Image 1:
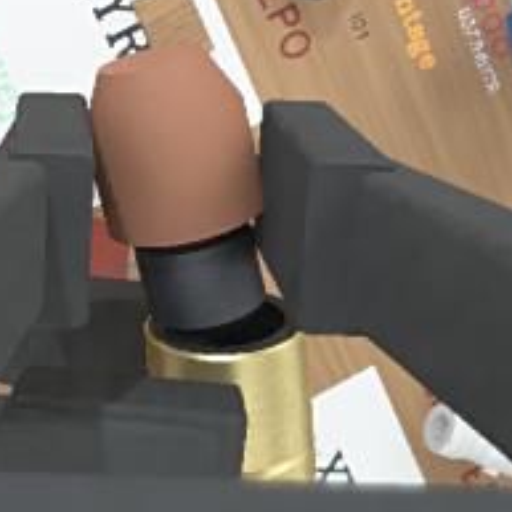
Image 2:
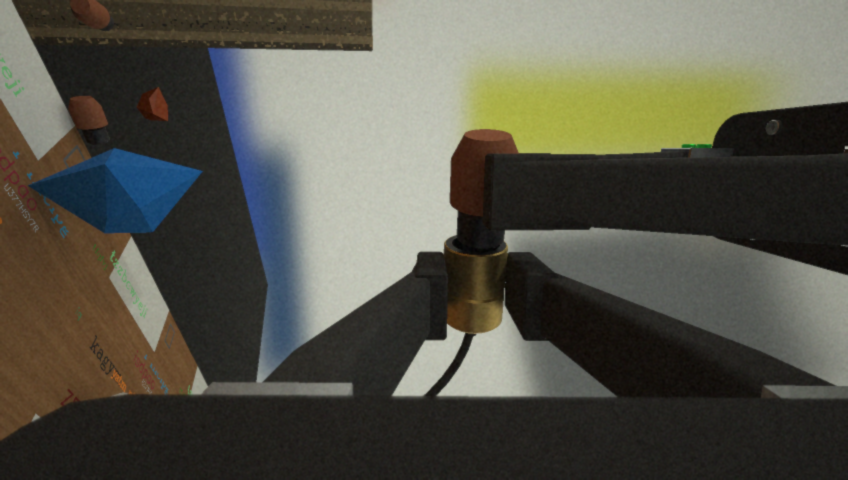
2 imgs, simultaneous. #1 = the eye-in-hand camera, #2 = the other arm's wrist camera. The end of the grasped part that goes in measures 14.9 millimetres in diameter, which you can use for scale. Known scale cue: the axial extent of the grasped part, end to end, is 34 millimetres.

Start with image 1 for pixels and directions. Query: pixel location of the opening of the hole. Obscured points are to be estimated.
(224, 320)

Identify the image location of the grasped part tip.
(211, 317)

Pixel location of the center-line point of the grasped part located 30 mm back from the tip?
(157, 91)

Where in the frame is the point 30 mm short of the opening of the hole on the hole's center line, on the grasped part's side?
(206, 89)

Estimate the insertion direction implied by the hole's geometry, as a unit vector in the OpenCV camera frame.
[0.10, 0.98, 0.18]

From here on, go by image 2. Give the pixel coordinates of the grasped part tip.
(479, 242)

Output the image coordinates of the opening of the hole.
(475, 243)

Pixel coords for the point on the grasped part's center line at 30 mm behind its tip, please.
(486, 149)

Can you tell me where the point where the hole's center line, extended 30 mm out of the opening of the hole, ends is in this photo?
(480, 148)

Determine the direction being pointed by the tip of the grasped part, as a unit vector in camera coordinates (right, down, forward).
[0.00, 0.88, 0.48]

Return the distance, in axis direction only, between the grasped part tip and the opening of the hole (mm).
0.9 mm

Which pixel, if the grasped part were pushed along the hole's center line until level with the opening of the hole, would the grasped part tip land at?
(479, 245)

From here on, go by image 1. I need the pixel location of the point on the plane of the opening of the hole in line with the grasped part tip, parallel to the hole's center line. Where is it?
(211, 324)

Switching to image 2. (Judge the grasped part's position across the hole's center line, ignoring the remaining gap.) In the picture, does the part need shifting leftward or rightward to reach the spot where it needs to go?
It needs shifting leftward.

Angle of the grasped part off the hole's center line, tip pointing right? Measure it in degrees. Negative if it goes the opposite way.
-1

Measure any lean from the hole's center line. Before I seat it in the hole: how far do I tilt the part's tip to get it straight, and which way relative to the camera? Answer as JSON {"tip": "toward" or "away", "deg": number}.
{"tip": "toward", "deg": 8}

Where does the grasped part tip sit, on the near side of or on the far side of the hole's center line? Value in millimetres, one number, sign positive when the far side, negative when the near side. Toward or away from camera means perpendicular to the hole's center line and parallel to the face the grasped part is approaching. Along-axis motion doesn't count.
-1.6

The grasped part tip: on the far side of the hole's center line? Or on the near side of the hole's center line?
Near side
